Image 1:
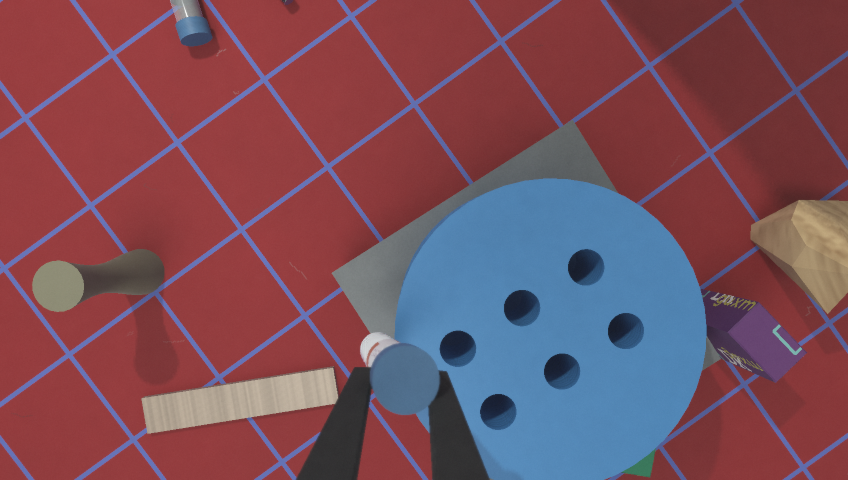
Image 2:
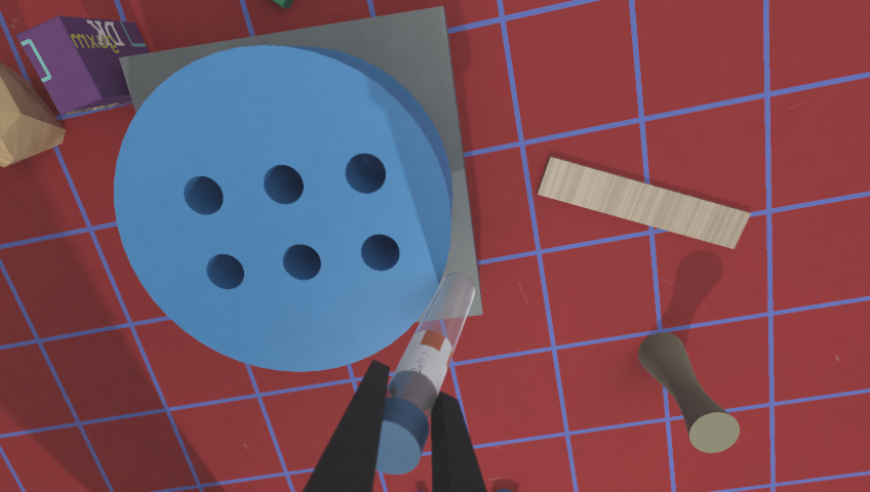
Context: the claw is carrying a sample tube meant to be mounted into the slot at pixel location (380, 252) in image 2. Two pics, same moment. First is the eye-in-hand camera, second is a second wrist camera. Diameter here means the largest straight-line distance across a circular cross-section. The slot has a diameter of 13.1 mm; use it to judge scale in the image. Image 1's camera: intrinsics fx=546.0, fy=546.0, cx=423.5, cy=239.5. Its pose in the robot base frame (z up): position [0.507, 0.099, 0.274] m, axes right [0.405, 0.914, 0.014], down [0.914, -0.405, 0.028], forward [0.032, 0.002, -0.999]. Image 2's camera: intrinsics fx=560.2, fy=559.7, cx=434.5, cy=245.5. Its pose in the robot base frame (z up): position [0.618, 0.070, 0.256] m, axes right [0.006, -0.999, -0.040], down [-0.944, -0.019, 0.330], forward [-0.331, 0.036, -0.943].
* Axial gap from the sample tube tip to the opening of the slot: 1.3 mm
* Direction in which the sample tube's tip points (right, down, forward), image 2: [0.23, -0.38, 0.89]
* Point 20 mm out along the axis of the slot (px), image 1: (462, 362)
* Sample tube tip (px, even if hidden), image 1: (377, 349)

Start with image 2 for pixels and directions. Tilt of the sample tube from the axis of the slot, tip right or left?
Right

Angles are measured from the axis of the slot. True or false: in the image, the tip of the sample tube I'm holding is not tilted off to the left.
True
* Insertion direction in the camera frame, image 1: [-0.01, -0.03, 1.00]
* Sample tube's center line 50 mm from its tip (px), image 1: (392, 365)
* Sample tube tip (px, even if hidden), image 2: (457, 288)
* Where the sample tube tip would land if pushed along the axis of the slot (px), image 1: (377, 348)

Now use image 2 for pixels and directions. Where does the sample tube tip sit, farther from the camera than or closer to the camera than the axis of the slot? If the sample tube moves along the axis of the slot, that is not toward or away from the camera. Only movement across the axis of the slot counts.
Farther
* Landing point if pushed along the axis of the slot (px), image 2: (457, 286)
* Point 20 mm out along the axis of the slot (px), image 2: (371, 275)

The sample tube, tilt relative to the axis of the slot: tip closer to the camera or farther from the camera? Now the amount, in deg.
Closer, 6°

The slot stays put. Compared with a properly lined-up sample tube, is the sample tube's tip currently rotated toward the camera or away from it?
The tip is rotated 6° toward the camera.
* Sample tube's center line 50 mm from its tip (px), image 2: (419, 374)
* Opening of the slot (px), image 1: (457, 348)

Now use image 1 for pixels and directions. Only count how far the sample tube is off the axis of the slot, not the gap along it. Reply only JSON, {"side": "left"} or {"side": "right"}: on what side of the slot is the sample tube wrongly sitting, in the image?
{"side": "left"}

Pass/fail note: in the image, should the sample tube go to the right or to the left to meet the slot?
To the right
